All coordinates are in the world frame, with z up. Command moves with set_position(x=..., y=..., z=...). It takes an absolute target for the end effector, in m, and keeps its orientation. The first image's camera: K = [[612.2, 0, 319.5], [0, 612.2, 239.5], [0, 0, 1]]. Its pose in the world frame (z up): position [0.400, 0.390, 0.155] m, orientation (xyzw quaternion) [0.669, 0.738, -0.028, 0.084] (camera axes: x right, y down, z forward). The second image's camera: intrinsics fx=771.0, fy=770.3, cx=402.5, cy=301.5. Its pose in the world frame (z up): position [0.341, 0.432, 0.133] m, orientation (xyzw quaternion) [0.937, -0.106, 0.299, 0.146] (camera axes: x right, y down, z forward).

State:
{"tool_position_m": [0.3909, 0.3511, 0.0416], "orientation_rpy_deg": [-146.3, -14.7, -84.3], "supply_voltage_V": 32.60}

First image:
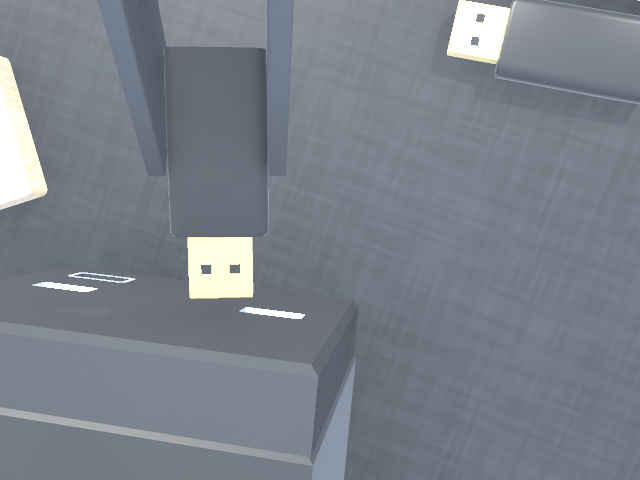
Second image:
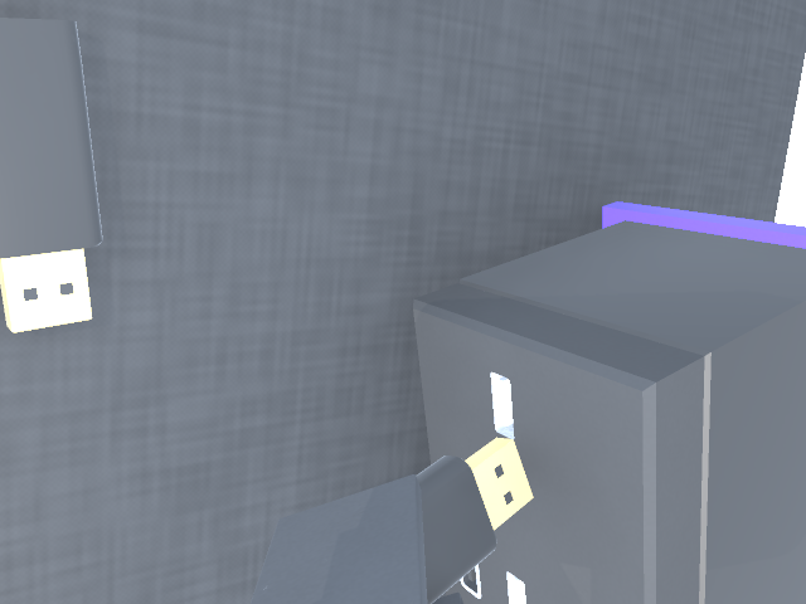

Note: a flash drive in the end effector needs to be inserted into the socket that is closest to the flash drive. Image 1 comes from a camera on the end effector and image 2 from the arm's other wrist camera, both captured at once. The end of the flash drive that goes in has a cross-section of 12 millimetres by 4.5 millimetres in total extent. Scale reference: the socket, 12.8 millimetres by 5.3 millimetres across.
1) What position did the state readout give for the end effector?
[0.3909, 0.3511, 0.0416]
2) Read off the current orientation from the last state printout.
[-146.3, -14.7, -84.3]
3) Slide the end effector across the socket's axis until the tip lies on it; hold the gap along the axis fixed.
set_position(x=0.3909, y=0.3599, z=0.0352)
